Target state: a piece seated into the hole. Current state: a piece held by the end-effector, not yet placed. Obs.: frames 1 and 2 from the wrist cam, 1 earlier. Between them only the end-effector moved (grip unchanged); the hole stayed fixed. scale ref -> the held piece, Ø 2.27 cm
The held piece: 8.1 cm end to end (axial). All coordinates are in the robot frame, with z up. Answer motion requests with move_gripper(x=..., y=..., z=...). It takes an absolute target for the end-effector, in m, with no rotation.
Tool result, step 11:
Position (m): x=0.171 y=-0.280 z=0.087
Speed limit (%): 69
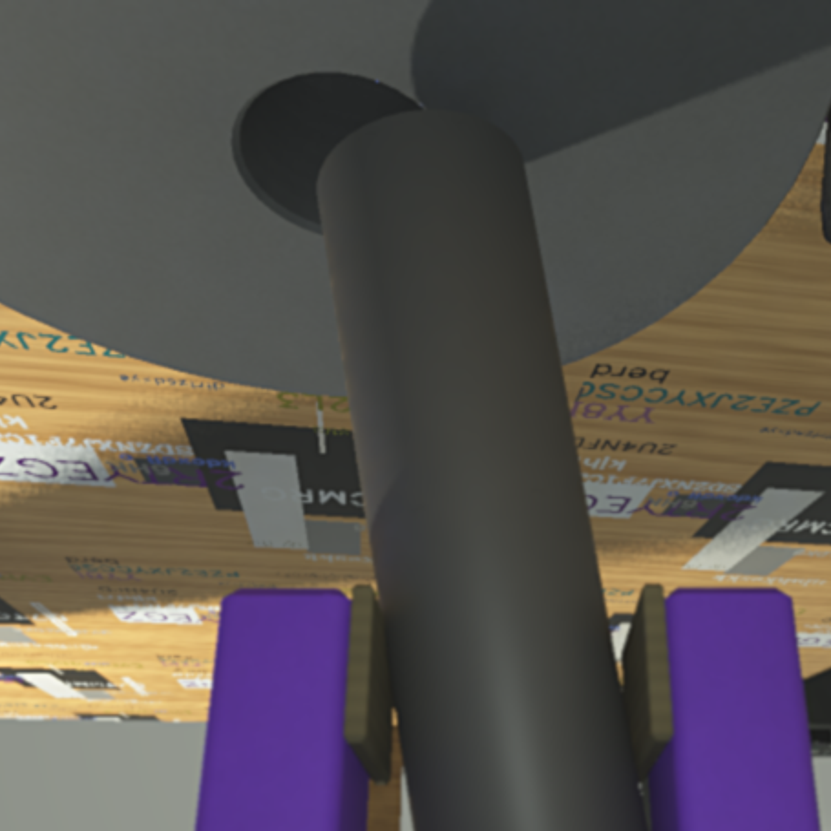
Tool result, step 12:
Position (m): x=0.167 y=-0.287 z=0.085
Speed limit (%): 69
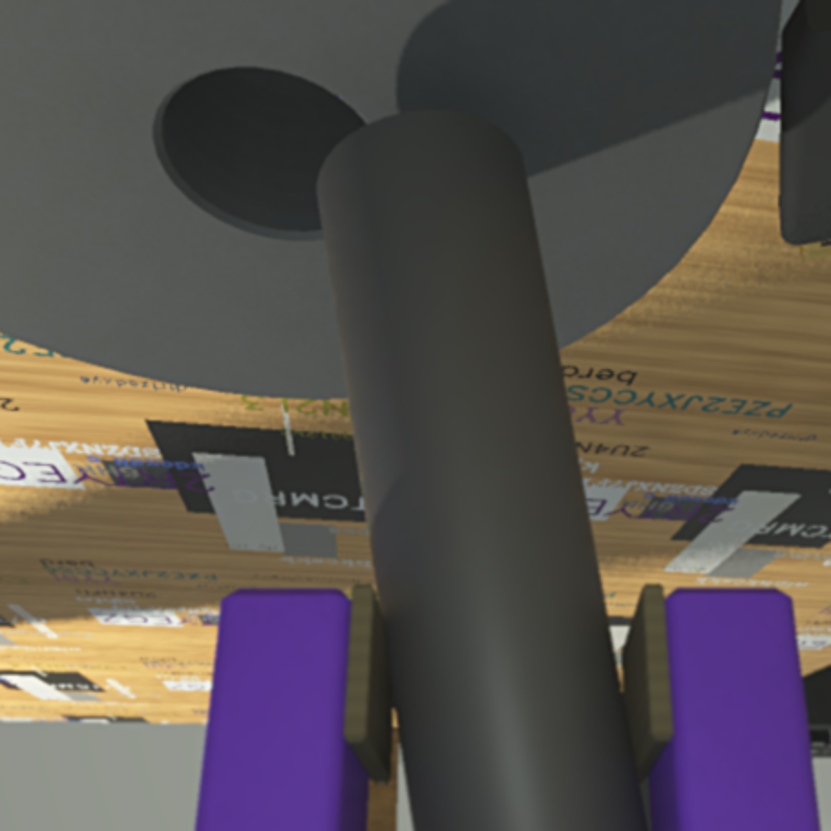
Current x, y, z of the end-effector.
x=0.167 y=-0.287 z=0.085
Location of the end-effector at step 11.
x=0.171 y=-0.280 z=0.087
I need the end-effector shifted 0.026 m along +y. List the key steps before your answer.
Now at x=0.167 y=-0.287 z=0.085
Move by x=0.000 y=0.026 z=0.000
x: 0.167 + 0.000 = 0.167
y: -0.287 + 0.026 = -0.261
z: 0.085 + 0.000 = 0.085
Answer: move_gripper(x=0.167, y=-0.261, z=0.085)
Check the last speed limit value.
69%
